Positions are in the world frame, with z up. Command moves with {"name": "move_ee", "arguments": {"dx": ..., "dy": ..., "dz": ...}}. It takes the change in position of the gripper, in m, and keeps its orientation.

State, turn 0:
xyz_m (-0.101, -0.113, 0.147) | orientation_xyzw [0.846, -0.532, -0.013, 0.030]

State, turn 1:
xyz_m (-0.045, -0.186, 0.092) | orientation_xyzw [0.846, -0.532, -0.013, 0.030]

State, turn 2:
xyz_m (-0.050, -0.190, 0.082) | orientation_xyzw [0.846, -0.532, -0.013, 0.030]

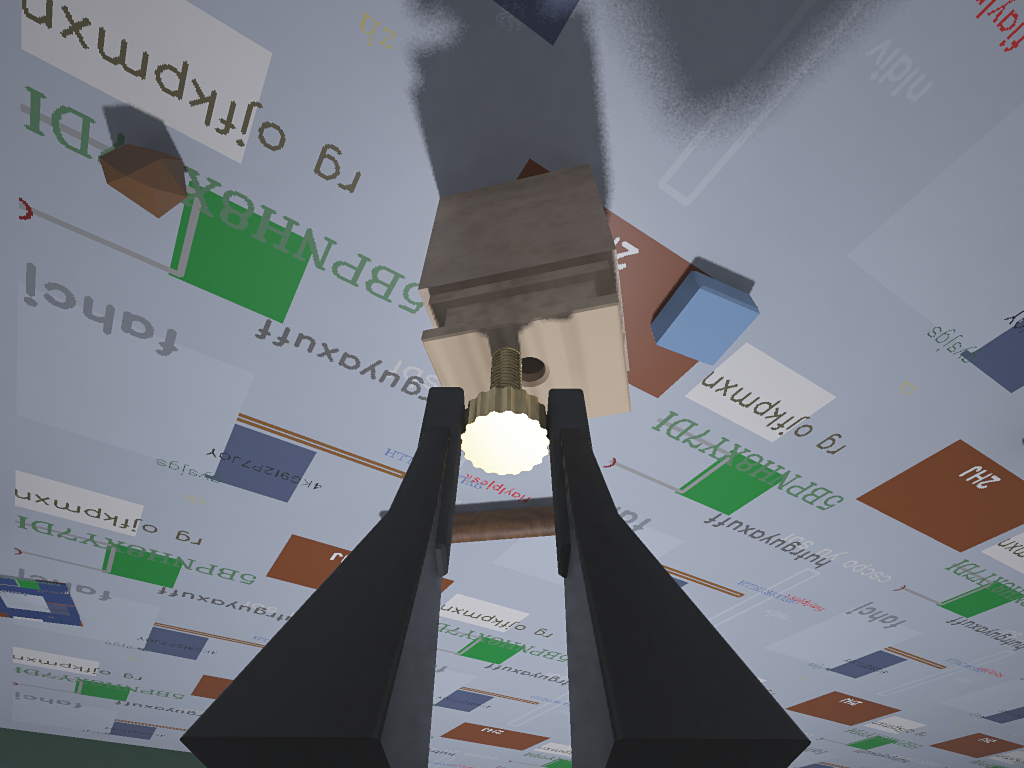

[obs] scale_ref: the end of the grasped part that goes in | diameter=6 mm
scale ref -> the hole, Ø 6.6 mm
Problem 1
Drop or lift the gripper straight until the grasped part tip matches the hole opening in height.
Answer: {"name": "move_ee", "arguments": {"dx": 0.000, "dy": 0.000, "dz": 0.000}}
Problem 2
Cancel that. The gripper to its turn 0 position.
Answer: {"name": "move_ee", "arguments": {"dx": -0.051, "dy": 0.077, "dz": 0.065}}
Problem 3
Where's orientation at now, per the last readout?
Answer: [0.846, -0.532, -0.013, 0.030]
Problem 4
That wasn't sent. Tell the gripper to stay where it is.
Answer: {"name": "move_ee", "arguments": {"dx": 0.000, "dy": 0.000, "dz": 0.000}}
